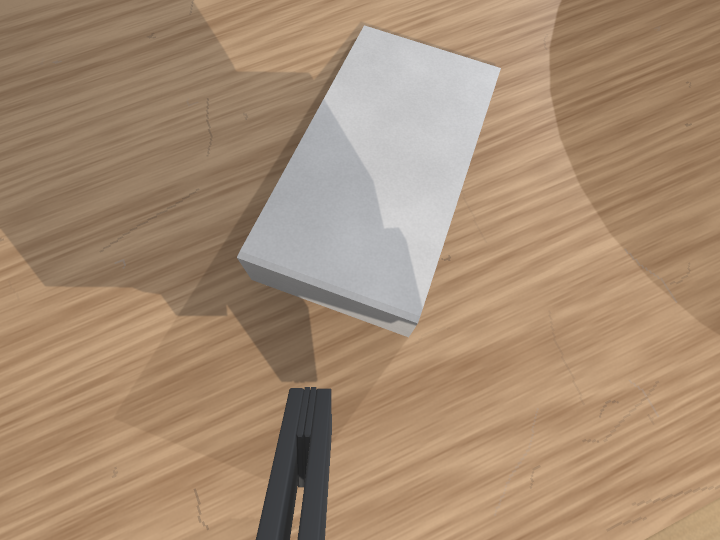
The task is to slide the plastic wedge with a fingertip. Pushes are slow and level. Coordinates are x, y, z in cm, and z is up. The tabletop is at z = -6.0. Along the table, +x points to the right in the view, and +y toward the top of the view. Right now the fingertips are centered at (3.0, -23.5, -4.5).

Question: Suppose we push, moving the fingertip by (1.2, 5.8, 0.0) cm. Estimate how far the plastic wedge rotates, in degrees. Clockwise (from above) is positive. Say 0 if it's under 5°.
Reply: 0
